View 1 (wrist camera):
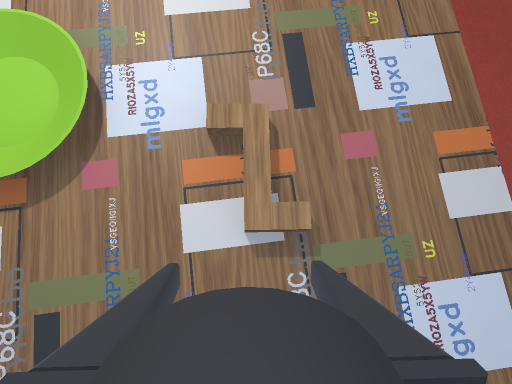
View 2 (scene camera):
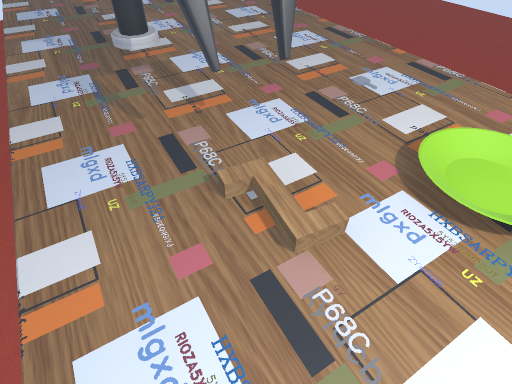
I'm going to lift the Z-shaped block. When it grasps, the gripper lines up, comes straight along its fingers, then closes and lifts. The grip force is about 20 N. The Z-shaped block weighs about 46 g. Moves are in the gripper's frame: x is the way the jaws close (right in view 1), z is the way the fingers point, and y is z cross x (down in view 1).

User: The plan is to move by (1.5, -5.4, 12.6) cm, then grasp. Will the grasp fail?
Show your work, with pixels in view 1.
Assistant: Open fingertips: (224, 143) and (299, 143)
Their height above the table: 1.7 cm
Way in: clear.
The fingers overlap it by 0.7 cm from their tips.
Width at the pads: 2.2 cm
Once gripped, the pads press on it head-on.
Weight: about 46 g
Center of mass: (256, 167)
The pads can hold that.
Answer: No.

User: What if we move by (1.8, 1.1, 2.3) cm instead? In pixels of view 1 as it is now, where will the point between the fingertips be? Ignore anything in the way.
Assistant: (277, 270)

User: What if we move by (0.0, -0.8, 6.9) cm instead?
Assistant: (245, 215)

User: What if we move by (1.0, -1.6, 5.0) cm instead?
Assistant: (261, 213)

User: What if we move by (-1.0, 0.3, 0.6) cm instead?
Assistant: (226, 273)

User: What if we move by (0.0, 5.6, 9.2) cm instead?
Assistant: (245, 282)

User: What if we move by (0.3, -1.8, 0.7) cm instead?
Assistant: (250, 233)

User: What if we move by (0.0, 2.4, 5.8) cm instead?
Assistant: (245, 265)

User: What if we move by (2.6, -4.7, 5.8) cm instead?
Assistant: (285, 162)
